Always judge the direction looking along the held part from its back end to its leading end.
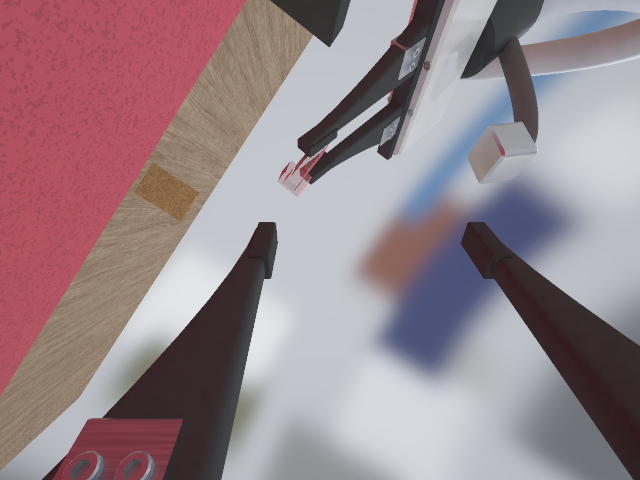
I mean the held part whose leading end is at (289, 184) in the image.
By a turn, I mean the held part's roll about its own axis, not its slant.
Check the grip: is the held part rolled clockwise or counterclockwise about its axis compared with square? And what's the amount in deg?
Counterclockwise, 20°
